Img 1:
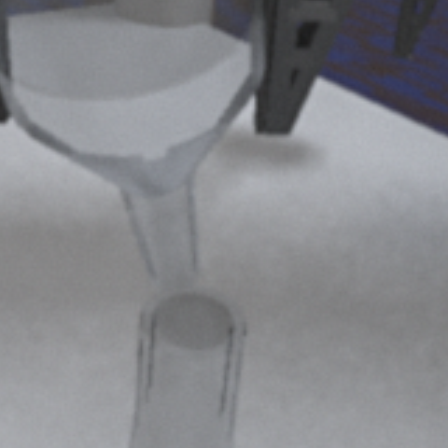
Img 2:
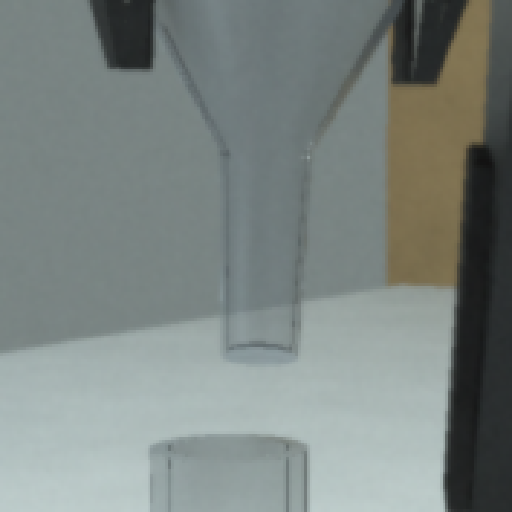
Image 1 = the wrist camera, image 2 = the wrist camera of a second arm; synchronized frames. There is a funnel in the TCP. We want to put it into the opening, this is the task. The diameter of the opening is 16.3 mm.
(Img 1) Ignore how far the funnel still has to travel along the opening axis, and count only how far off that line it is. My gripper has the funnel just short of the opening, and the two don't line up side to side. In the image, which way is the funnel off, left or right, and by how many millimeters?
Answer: Left, 4.5 mm

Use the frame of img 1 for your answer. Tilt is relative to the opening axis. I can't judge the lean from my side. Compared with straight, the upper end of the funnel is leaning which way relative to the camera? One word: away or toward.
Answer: toward

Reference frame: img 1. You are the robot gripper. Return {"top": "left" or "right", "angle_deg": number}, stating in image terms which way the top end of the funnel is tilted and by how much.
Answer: {"top": "left", "angle_deg": 9}

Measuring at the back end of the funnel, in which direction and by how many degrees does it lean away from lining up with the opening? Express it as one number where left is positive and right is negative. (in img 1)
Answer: +9°

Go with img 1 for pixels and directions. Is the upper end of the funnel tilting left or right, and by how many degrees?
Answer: Left, 9 degrees
